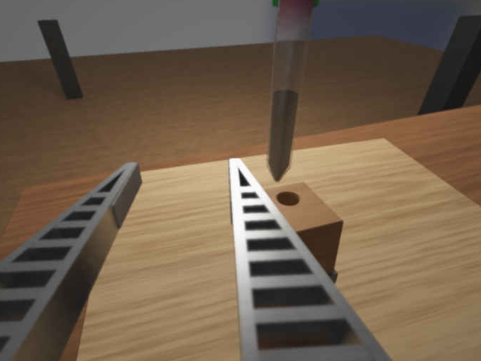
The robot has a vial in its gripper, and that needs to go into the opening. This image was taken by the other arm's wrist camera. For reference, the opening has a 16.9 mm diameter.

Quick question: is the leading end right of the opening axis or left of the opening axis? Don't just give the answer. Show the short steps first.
Leading end at (276, 180), opening at (288, 198)
Gap along the axis ≈ 28.8 mm
Pushed straight in, it lands at (275, 215)
Its miss has a component of 12.0 px left
Scale that way ≈ 1.37 px/mm
Offset = 12.0 / 1.37 = 8.8 mm
Answer: left
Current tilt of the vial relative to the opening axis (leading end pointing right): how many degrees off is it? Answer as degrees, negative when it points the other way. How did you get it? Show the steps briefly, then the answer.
Leading end at (276, 180)
50 mm back along its center line: (283, 112)
If it were straight, that would be at (280, 106)
The difference has a component of 4.4 px right
At about 1.81 px/mm, that's 4.4 / 1.81 = 2.4 mm
Its tail end leans asin(2.4 / 50) = 3° that way, so its leading end points left
Answer: -3
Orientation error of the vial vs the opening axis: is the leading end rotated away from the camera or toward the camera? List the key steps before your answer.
Leading end at (276, 180)
50 mm back along its center line: (283, 112)
If it were straight, that would be at (280, 106)
The difference has a component of 4.8 px toward the camera
At about 0.52 px/mm, that's 4.8 / 0.52 = 9.2 mm
Its tail end leans asin(9.2 / 50) = 11° that way, so its leading end points away from the camera
Answer: away
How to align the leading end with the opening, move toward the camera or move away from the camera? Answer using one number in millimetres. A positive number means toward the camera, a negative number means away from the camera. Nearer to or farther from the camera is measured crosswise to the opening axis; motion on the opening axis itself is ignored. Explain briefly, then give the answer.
Leading end at (276, 180), opening at (288, 198)
Gap along the axis ≈ 28.8 mm
Pushed straight in, it lands at (275, 215)
Its miss has a component of 17.8 px toward the camera
Scale that way ≈ 0.81 px/mm
Offset = 17.8 / 0.81 = 22.0 mm
Answer: -22.0
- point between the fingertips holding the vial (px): (289, 39)
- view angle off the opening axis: 55°
